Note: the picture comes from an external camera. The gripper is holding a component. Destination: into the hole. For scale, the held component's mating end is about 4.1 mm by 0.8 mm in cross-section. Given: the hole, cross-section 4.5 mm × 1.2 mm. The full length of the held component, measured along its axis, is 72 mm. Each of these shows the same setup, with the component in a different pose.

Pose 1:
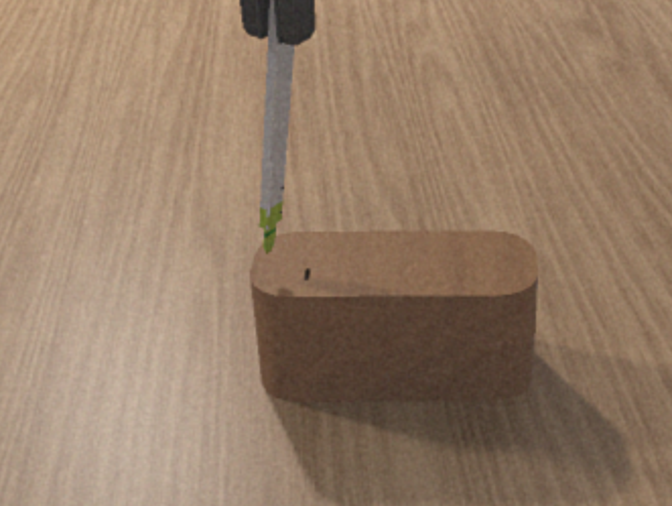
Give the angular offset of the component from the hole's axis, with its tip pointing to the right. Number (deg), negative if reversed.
-7
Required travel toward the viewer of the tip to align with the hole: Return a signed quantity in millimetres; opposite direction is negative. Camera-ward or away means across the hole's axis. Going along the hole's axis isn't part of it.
1.9
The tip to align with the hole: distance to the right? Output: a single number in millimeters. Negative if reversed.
8.2
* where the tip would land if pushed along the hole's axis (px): (270, 273)

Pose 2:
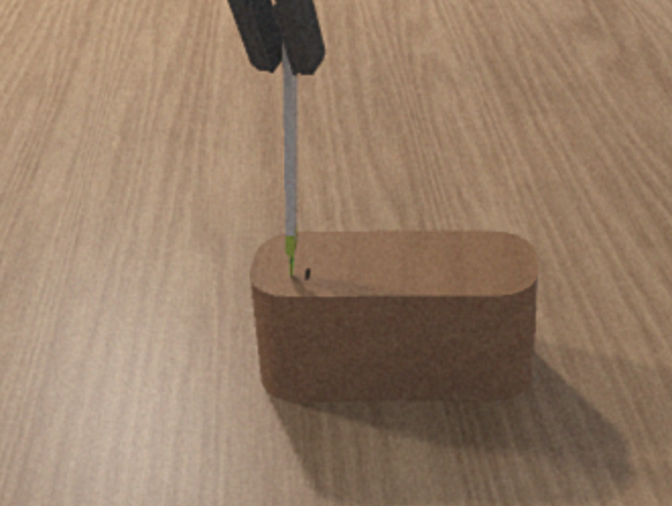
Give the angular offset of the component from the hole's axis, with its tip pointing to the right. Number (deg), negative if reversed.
-4
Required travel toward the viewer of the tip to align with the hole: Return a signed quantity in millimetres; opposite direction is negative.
-0.6
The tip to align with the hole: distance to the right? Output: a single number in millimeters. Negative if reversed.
3.5
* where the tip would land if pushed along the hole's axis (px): (291, 277)

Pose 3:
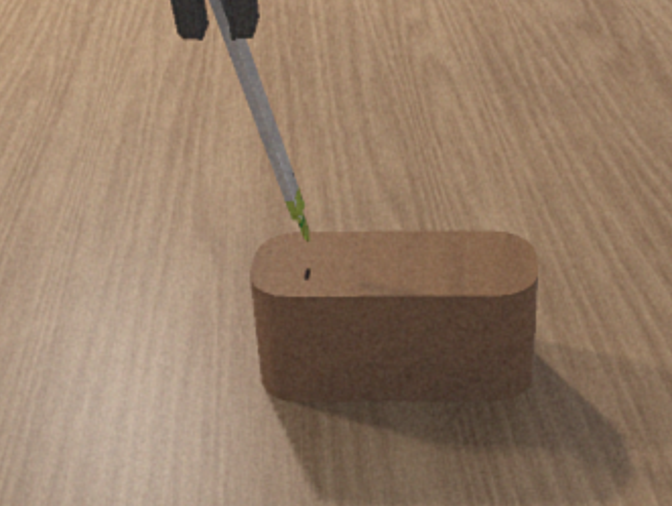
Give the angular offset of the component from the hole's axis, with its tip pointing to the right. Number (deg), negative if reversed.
13
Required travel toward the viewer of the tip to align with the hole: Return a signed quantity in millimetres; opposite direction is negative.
0.5
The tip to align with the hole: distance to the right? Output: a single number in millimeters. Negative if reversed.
-0.9
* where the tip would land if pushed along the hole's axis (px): (311, 272)

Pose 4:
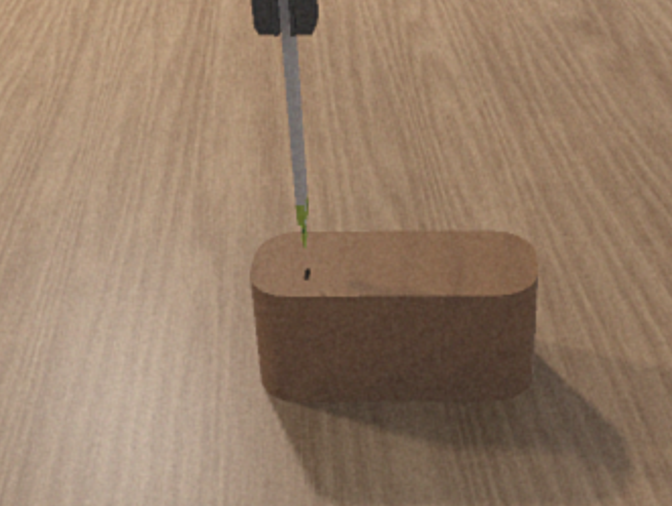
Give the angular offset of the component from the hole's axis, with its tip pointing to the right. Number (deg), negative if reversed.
0
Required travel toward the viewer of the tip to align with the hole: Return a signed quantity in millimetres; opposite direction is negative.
0.0
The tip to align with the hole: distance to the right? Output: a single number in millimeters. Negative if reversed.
0.0
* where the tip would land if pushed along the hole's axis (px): (307, 274)

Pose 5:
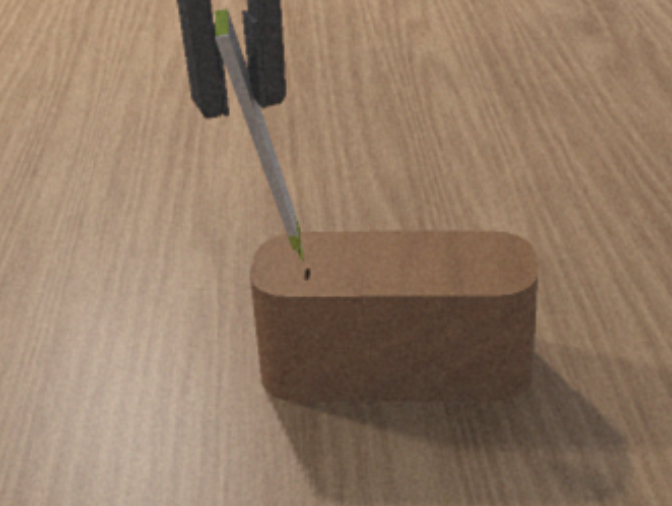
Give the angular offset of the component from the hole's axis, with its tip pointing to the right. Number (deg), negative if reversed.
8
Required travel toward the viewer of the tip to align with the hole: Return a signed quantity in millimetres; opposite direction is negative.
-5.4
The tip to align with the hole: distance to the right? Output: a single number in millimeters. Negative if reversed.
0.7
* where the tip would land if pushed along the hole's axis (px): (305, 287)

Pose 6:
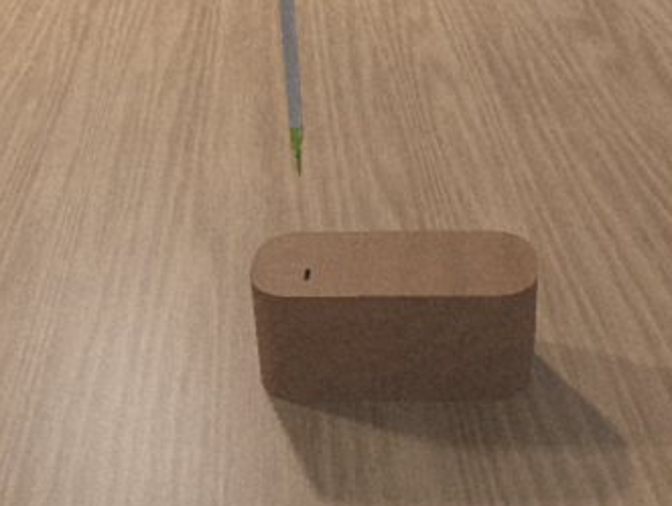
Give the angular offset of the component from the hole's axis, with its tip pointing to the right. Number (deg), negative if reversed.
0
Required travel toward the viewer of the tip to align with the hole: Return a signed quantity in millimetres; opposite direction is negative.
0.2
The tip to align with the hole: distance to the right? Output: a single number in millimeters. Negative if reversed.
0.0
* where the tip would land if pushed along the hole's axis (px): (307, 273)

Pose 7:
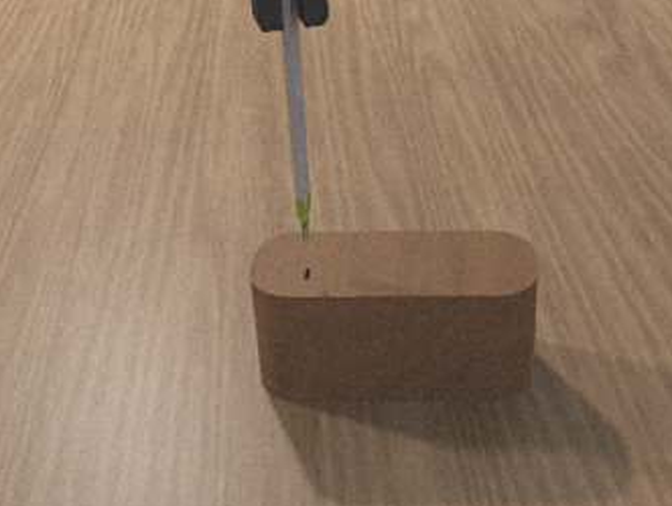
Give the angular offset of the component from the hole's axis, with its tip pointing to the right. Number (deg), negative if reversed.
0
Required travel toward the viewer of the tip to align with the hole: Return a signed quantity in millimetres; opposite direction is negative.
1.1
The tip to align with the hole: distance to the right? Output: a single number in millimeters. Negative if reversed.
-0.3
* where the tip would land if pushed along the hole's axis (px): (308, 271)

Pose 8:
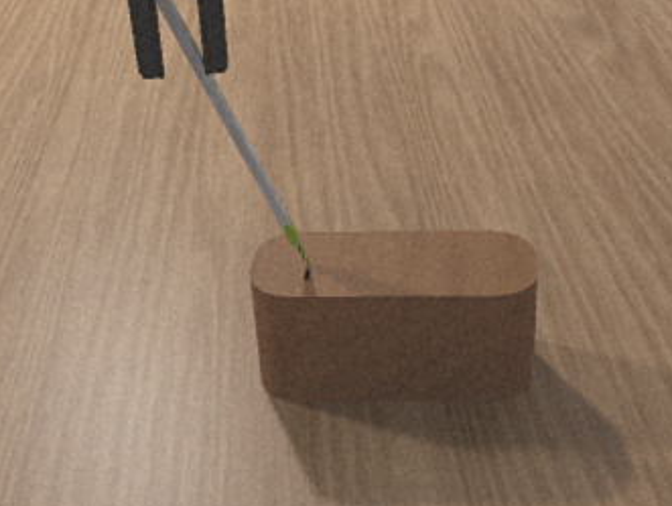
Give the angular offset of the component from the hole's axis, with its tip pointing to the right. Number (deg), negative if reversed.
21
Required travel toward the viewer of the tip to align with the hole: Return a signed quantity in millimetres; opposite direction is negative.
3.6
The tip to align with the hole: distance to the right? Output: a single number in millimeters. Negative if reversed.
-0.5
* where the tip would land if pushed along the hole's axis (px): (309, 265)
